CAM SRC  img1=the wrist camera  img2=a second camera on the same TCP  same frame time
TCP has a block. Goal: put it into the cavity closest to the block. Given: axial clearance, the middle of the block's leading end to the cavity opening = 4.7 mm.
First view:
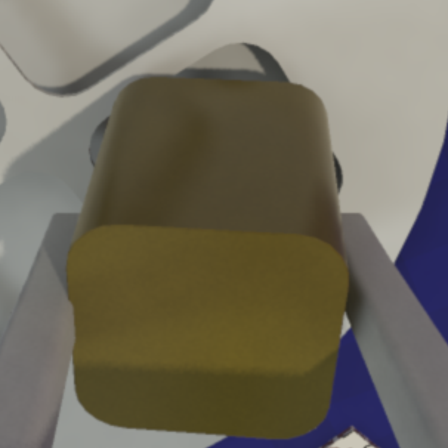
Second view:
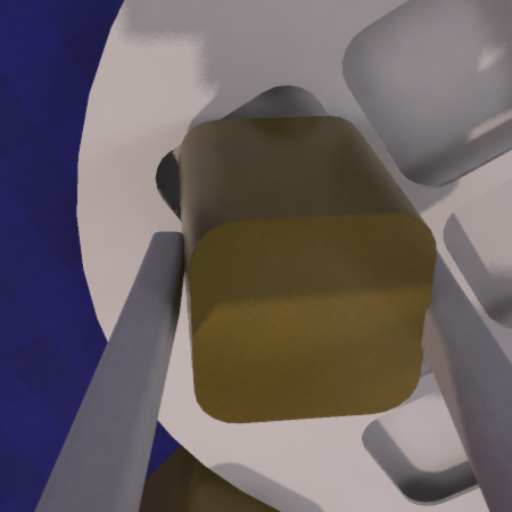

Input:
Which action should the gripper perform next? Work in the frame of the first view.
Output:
Swing the block's tail end 6.0° to the right and 3.0° toward the viewer, pivoting on its leading end. Roll it 33.6° anticlockwise, as seen from its tail end. Shift the block 0.6 mm away from the viewer. Then guide it straight in.
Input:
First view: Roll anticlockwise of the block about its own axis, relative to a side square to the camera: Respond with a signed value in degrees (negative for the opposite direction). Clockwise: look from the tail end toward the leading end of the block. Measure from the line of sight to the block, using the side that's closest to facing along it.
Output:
1.7
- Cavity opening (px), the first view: [217, 166]
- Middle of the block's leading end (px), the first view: [216, 174]
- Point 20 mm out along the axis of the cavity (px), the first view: [223, 213]
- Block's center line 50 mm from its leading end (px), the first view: [203, 335]
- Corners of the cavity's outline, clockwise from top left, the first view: [71, 139], [255, 24], [358, 192], [184, 286]
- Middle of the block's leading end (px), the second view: [271, 204]
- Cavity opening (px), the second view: [268, 193]
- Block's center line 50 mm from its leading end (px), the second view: [310, 321]
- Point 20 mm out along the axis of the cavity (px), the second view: [271, 236]
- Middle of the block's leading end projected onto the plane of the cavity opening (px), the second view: [270, 195]
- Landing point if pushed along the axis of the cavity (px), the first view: [215, 164]
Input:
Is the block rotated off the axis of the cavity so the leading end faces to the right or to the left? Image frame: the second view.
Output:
Left
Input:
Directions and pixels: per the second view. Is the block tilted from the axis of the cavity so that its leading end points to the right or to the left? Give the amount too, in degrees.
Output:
Left, 5.9°
